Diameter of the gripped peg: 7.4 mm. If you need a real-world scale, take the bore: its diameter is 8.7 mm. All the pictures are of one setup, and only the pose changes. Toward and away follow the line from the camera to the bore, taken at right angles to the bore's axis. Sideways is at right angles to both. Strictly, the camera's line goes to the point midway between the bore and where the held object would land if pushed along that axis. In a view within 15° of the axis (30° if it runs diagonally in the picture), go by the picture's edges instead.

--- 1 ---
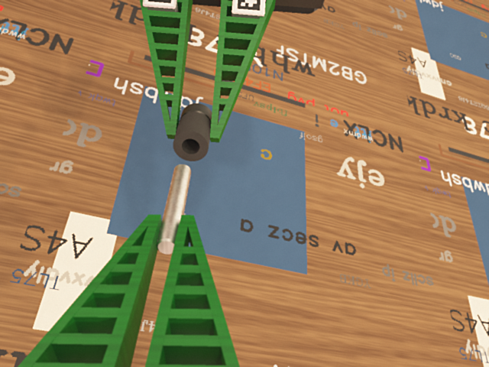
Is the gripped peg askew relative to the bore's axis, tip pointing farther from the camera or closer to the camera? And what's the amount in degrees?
farther, 2.5°
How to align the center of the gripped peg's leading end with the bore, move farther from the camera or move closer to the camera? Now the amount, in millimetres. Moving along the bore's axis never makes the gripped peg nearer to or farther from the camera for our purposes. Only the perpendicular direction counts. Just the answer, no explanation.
farther, 3.9 mm
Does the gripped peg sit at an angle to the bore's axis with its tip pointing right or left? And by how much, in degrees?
left, 1.0°
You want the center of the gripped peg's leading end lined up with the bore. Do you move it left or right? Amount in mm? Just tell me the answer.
right, 1.0 mm
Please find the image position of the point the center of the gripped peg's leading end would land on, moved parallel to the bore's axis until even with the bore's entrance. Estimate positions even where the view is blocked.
(190, 139)
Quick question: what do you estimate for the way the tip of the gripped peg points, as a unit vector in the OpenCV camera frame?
[-0.01, -0.57, 0.82]
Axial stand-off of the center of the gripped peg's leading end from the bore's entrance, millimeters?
26.3 mm

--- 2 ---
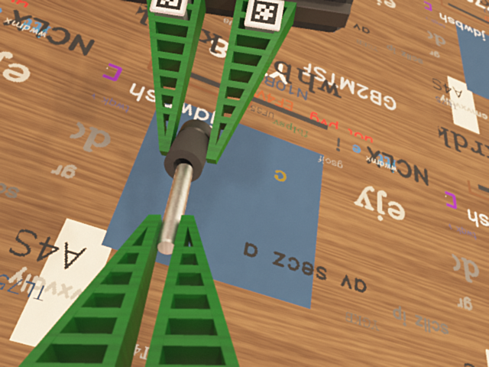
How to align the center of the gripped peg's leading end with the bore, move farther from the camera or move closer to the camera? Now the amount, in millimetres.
farther, 1.6 mm
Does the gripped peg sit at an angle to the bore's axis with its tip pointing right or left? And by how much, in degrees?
left, 5.7°
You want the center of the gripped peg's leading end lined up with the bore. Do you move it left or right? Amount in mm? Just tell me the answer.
left, 1.2 mm
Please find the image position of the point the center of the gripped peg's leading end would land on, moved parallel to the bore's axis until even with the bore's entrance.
(186, 165)
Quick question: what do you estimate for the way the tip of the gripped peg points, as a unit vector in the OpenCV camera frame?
[0.02, -0.58, 0.81]
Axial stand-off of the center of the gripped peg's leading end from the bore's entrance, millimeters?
3.9 mm

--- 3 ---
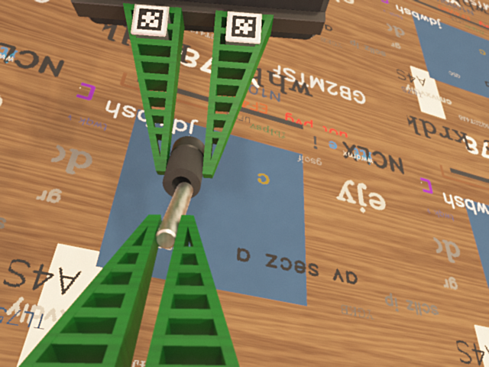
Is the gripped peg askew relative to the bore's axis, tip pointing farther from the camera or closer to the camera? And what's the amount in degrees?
farther, 14.9°
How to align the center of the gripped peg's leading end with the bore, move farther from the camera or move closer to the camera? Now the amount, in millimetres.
farther, 0.9 mm
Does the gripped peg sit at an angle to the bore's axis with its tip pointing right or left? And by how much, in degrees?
right, 3.3°
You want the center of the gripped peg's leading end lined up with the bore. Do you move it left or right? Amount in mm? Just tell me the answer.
left, 1.9 mm
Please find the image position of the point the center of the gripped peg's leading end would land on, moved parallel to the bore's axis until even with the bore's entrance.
(186, 183)
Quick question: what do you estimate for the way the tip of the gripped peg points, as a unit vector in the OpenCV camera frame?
[0.00, -0.35, 0.94]
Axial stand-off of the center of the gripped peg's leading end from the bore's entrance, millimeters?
4.6 mm

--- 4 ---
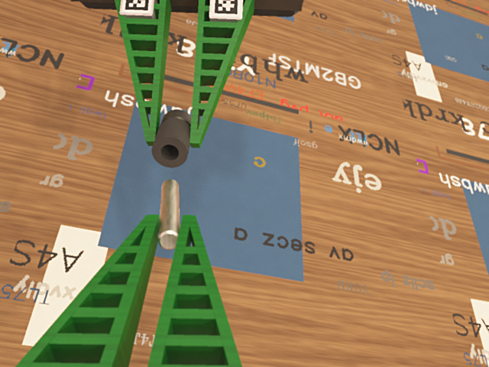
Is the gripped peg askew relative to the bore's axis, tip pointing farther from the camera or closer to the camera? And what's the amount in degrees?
farther, 14.9°
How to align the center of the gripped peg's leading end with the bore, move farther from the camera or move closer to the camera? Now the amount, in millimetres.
closer, 2.0 mm
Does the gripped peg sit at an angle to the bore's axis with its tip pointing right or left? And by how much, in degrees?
left, 4.8°
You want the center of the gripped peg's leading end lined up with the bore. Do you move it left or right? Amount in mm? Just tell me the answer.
left, 4.4 mm
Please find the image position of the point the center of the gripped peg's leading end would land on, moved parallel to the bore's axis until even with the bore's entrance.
(177, 158)
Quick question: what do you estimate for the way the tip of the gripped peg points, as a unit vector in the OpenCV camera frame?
[-0.15, -0.39, 0.91]
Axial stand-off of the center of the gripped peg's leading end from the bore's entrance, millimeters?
23.4 mm
